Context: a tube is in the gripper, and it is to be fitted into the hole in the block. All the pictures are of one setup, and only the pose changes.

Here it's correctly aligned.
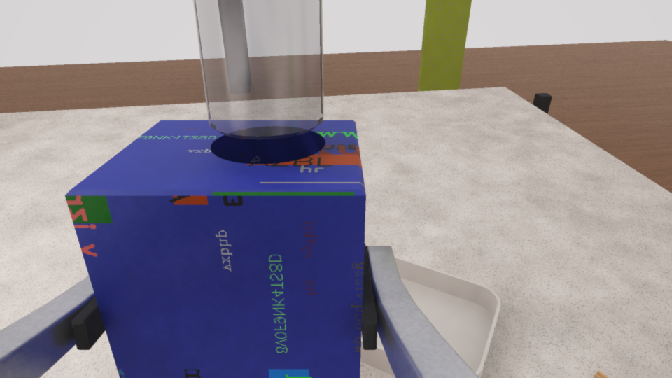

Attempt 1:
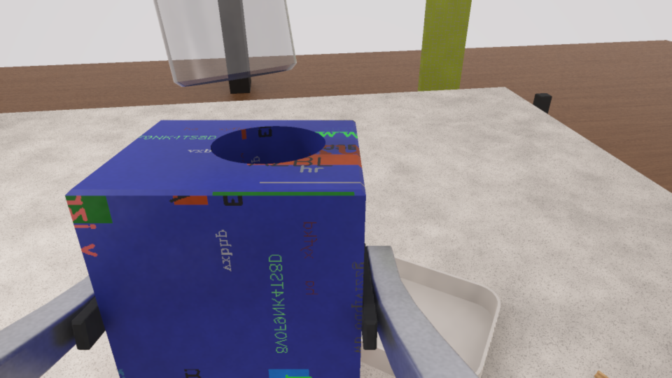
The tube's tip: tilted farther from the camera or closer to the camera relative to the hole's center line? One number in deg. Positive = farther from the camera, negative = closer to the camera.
-9
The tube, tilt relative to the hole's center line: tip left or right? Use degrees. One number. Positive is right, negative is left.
7
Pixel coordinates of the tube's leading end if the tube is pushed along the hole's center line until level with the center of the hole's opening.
(244, 146)
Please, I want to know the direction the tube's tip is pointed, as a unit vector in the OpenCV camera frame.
[0.15, 0.94, 0.30]
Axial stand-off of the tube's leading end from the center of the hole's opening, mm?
14.0 mm

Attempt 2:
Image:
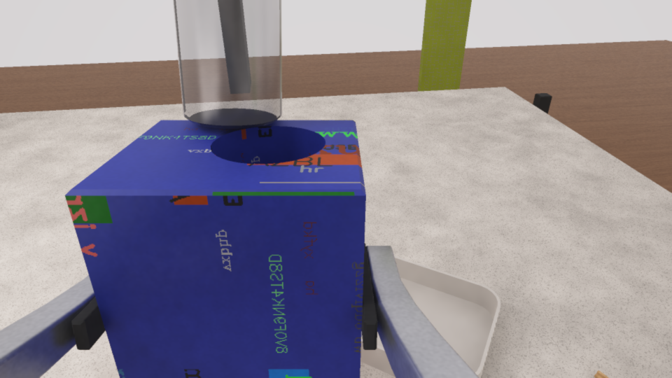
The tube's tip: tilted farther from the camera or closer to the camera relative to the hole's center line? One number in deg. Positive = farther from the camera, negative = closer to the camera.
-2
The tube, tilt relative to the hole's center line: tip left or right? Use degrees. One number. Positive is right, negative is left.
-3
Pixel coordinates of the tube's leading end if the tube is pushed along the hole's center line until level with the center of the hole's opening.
(234, 120)
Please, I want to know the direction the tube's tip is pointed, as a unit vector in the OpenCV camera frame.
[-0.04, 0.92, 0.39]
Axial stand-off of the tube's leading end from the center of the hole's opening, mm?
0.8 mm

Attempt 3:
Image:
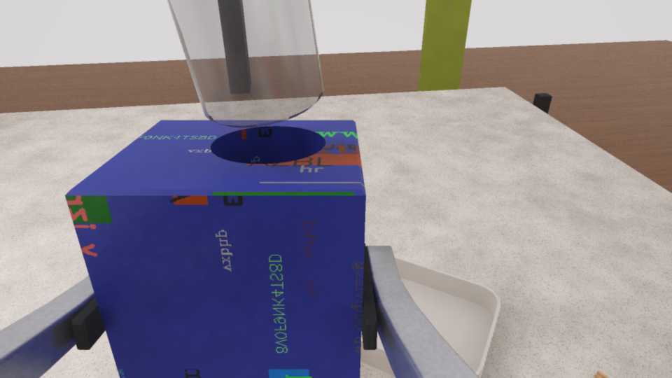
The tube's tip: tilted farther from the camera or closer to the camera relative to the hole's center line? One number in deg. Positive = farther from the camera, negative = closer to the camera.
8
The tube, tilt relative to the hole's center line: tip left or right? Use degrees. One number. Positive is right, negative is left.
9
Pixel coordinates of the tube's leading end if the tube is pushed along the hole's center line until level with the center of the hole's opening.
(268, 148)
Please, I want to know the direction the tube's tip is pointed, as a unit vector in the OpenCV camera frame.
[0.12, 0.81, 0.57]
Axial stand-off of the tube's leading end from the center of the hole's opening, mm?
9.6 mm

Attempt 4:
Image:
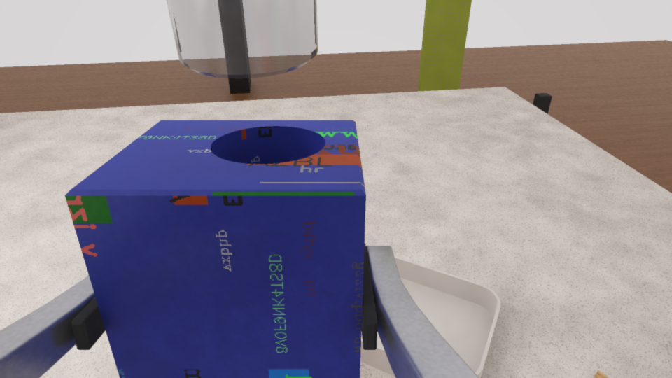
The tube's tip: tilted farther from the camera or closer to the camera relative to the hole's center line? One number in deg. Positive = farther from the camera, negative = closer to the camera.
9
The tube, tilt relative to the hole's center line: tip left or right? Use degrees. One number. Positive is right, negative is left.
2
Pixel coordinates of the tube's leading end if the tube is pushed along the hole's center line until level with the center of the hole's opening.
(259, 159)
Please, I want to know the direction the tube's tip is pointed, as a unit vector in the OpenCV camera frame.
[0.01, 0.82, 0.57]
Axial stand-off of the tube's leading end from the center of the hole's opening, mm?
19.0 mm

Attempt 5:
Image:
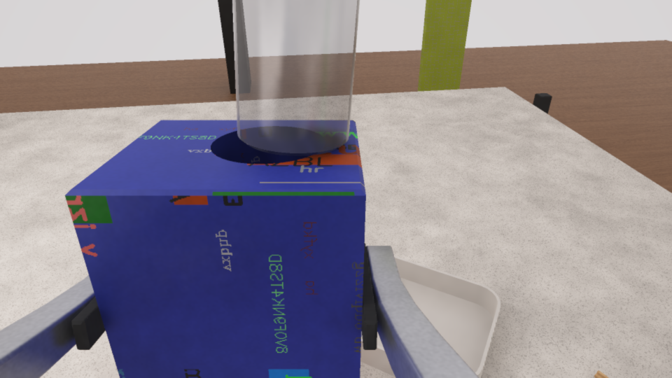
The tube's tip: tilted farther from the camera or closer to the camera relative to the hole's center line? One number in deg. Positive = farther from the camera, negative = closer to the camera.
1
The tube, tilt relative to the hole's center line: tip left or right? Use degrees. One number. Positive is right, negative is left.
-4
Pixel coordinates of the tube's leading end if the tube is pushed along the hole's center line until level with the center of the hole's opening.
(293, 141)
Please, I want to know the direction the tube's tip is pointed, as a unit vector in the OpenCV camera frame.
[-0.06, 0.90, 0.43]
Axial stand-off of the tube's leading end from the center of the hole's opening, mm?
0.8 mm

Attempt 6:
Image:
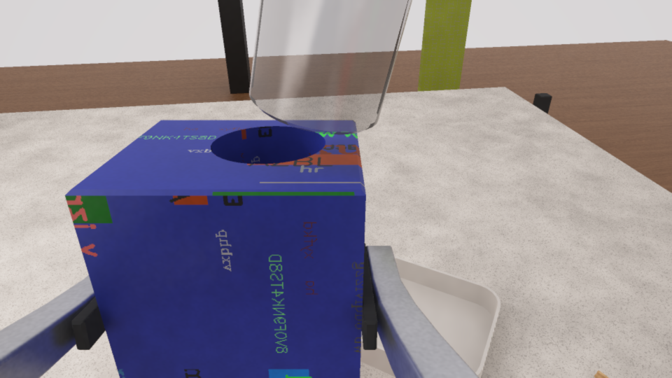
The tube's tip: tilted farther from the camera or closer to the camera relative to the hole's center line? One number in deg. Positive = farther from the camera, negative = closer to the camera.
7
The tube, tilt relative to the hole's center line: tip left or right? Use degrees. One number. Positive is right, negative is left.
-12
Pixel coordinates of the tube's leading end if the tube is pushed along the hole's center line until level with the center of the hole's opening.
(315, 160)
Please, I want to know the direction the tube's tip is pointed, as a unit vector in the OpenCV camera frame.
[-0.21, 0.84, 0.50]
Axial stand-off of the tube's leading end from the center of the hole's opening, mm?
10.1 mm

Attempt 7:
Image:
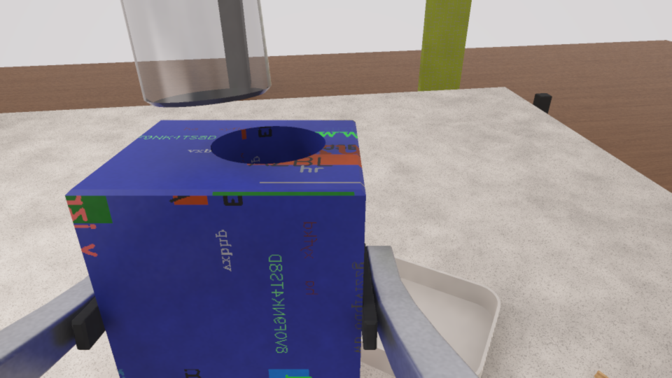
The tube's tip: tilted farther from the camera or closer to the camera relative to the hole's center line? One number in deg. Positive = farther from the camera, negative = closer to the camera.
-5
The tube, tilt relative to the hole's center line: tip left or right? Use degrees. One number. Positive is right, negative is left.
3
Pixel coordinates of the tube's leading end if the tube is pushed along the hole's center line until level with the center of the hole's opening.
(217, 151)
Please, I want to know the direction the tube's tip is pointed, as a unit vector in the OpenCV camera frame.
[0.08, 0.93, 0.36]
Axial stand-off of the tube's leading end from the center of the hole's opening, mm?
11.0 mm
